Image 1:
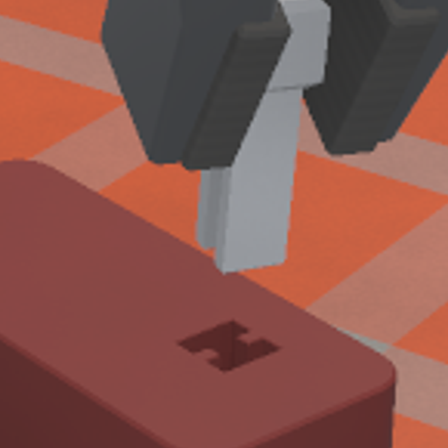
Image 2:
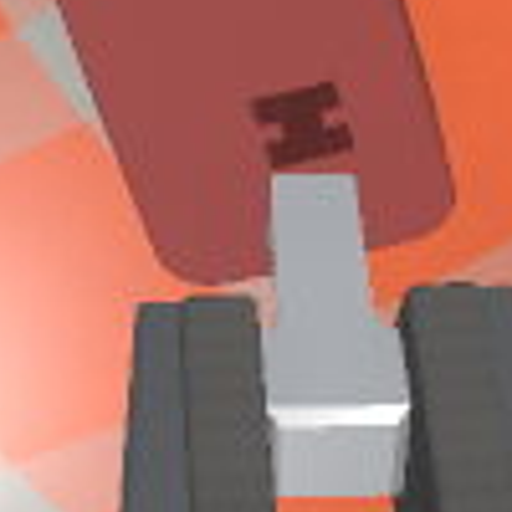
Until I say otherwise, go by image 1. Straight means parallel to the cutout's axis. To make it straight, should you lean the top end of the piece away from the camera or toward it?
away
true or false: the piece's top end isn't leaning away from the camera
true
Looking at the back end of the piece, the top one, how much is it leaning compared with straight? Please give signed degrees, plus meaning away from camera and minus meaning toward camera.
-3°
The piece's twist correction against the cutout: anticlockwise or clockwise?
The twist correction is anticlockwise.
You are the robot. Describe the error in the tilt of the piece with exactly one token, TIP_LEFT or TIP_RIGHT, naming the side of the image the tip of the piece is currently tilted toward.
TIP_LEFT
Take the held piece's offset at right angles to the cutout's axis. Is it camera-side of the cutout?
Yes.
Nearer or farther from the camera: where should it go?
farther
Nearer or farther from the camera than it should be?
nearer
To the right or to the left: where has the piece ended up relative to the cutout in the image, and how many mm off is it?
To the right, 0.9 mm
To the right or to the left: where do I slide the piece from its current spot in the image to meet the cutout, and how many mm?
To the left, 0.9 mm
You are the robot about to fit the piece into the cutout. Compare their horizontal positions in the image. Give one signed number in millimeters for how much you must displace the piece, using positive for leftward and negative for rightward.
+0.9 mm
